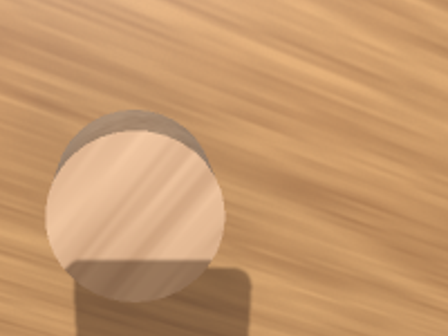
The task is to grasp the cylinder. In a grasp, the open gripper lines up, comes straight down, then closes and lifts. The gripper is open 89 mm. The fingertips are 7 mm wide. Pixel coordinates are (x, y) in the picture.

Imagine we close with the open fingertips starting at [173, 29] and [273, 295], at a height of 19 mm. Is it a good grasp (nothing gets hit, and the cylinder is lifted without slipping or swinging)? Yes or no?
No
